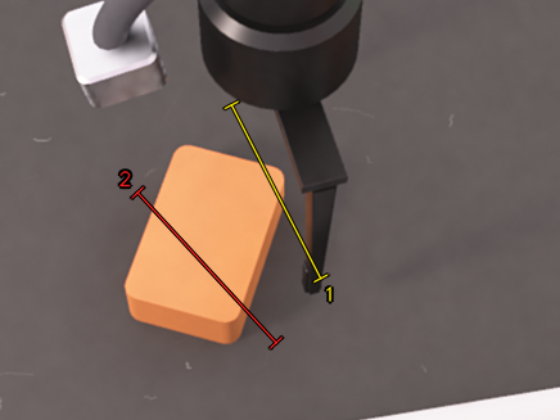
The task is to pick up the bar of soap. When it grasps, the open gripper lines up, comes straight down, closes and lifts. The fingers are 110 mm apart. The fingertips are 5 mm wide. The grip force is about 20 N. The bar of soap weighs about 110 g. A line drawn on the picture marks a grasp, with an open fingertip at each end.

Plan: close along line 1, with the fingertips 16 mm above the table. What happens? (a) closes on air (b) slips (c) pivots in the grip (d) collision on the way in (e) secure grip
b
